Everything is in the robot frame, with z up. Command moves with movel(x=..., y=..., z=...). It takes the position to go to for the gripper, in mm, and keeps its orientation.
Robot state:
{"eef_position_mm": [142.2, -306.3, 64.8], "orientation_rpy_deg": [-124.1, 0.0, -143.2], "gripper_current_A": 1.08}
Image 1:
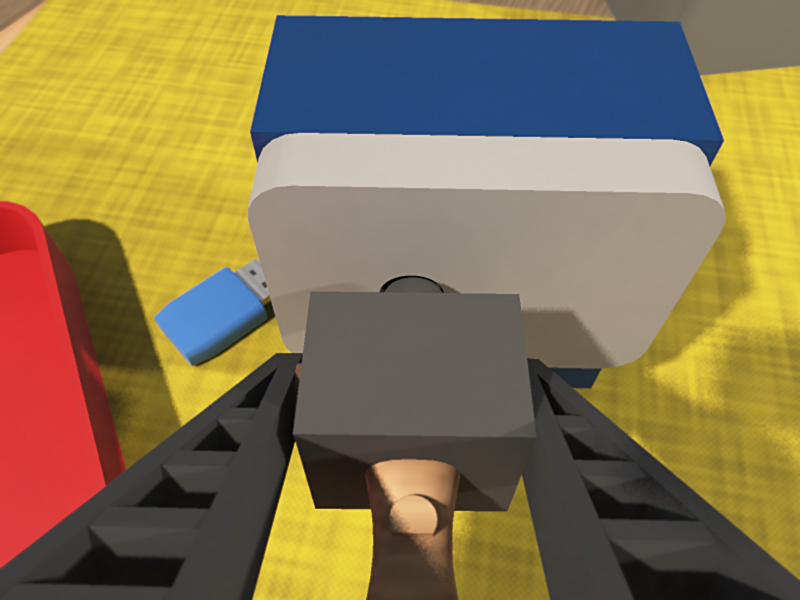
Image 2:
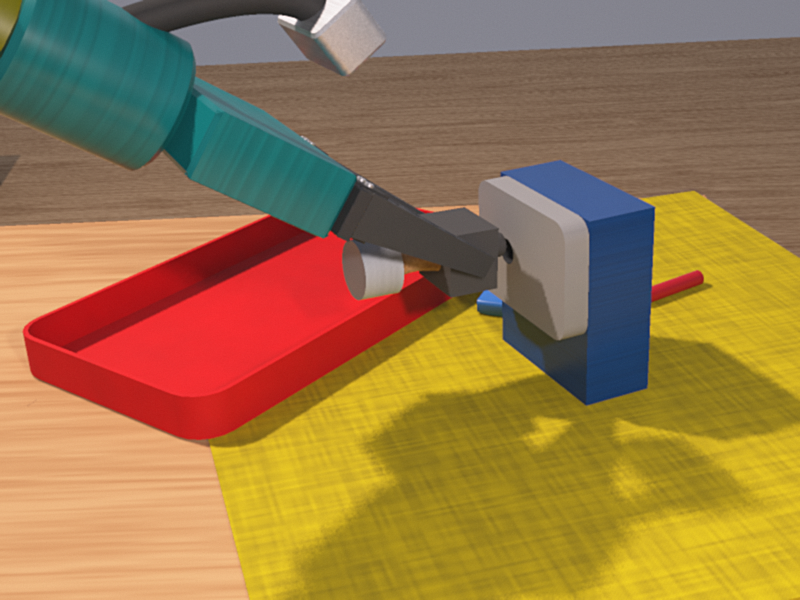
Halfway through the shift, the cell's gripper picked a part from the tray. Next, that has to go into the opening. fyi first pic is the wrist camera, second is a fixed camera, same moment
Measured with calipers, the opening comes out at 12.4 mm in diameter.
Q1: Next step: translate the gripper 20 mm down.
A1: movel(x=142.2, y=-306.3, z=44.8)
